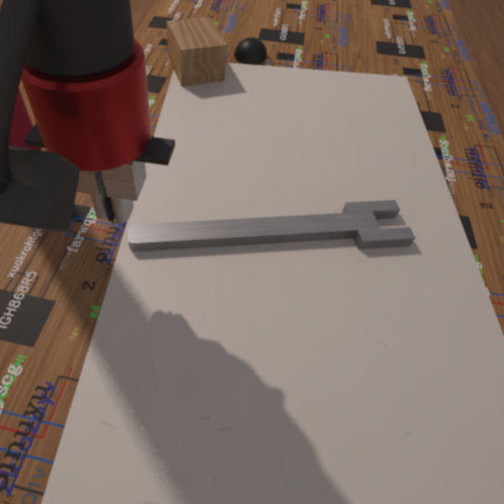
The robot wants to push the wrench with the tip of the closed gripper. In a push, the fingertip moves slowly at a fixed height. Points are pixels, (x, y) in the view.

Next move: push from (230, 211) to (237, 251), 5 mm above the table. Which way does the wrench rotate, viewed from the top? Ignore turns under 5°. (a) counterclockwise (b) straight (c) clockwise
a
